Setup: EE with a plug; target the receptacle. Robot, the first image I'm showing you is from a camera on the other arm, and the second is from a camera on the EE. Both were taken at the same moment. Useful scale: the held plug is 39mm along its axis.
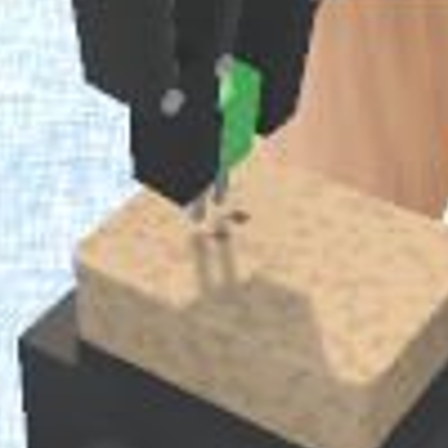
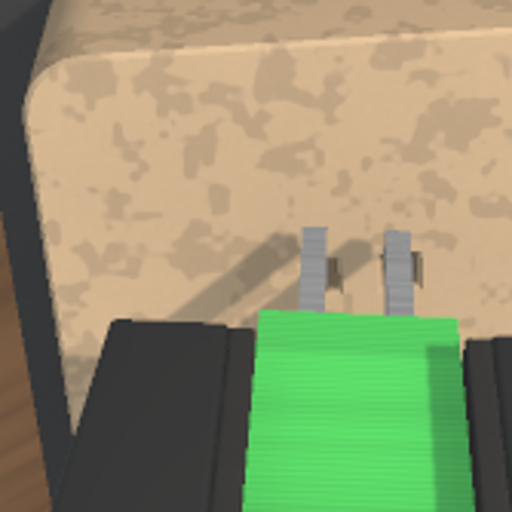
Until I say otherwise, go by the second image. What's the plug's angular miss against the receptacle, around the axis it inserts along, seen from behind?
5 degrees clockwise
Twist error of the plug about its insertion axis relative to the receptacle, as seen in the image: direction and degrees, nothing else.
clockwise 5°
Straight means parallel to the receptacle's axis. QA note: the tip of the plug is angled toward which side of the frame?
Right
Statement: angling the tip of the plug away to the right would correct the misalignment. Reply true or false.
false
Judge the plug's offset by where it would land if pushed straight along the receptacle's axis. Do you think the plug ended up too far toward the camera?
Yes
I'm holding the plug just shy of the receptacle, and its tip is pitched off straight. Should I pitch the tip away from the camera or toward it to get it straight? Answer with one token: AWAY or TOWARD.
AWAY
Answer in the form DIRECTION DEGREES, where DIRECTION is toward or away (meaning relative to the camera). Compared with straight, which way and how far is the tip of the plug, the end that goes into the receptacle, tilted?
toward 6
